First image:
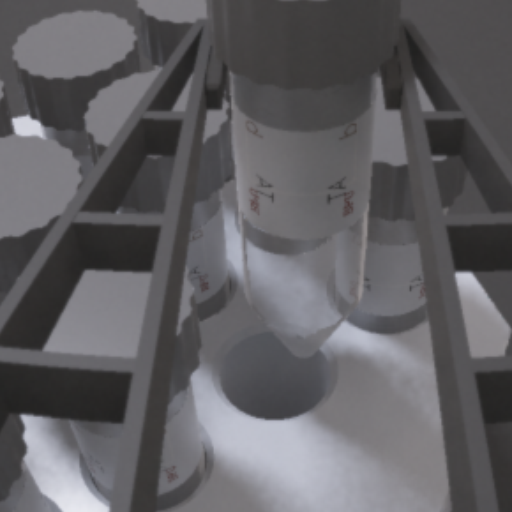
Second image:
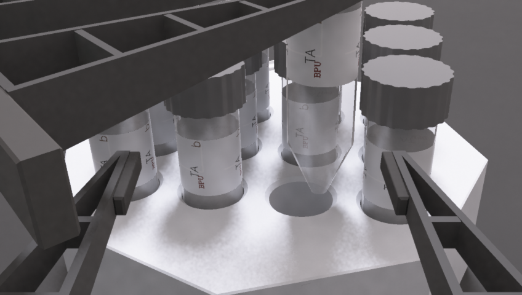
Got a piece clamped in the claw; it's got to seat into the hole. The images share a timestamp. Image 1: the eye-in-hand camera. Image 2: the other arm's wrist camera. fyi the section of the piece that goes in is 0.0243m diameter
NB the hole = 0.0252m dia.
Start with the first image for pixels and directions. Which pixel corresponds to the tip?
(303, 347)
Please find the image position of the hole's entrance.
(274, 370)
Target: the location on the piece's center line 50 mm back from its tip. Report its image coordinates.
(303, 184)
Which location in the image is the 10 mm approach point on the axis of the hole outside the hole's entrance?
(273, 344)
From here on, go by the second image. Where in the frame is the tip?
(318, 189)
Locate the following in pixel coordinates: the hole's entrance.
(300, 195)
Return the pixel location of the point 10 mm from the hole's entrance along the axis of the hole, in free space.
(301, 173)
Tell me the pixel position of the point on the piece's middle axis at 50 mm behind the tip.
(322, 67)
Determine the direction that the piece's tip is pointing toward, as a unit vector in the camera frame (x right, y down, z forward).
[0.03, 0.87, 0.49]
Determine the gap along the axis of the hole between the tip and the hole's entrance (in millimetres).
4.3 mm
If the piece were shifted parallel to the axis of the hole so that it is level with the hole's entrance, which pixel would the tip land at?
(318, 199)
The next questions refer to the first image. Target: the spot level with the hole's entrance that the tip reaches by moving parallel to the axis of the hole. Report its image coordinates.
(303, 358)
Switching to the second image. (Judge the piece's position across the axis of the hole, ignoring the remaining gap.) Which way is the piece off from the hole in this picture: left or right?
right
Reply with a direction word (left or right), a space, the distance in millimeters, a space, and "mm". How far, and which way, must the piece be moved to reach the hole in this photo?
left 6.9 mm
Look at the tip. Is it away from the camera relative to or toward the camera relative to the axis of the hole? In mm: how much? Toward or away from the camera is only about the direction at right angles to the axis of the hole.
Toward, 2.4 mm
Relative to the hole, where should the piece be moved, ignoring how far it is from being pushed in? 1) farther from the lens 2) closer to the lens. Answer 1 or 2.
1
